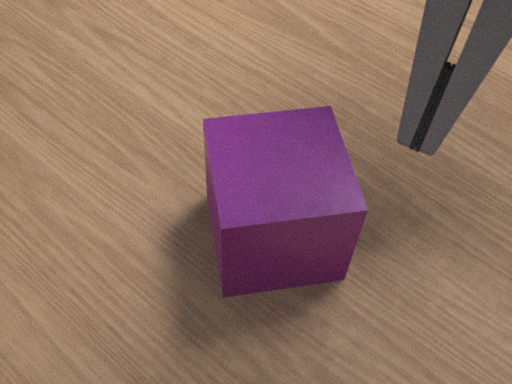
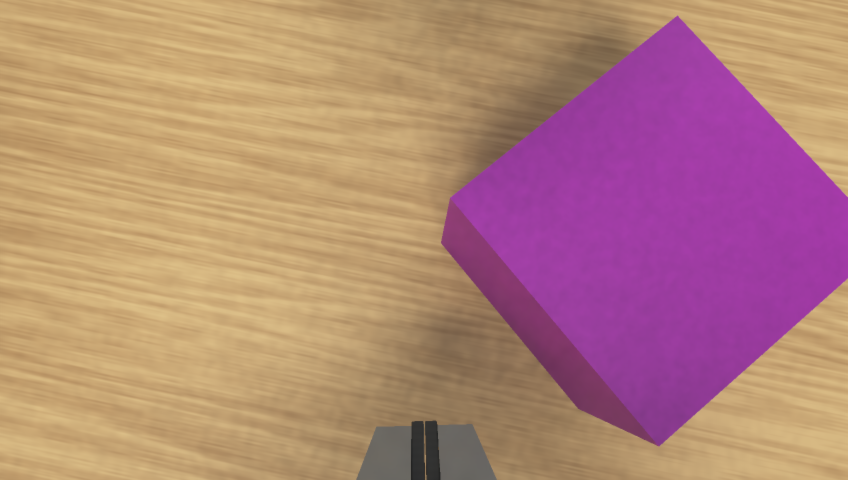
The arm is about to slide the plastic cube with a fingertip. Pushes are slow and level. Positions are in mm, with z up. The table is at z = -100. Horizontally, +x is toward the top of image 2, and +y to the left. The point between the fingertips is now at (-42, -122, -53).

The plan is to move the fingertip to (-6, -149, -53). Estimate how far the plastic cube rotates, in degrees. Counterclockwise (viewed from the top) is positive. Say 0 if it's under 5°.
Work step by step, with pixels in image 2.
The push goes from (425, 459) to (579, 247).
In image 2, it goes mostly up.
The center of mass is at (620, 242). Projected to the push's height, it's at (656, 225).
The push's line passes left of the center of mass.
Pushing up, left of the center of mass, turns it clockwise.
Answer: -14

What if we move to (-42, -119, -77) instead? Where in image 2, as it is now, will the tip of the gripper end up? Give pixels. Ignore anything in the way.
(409, 437)

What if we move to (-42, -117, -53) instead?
(398, 459)
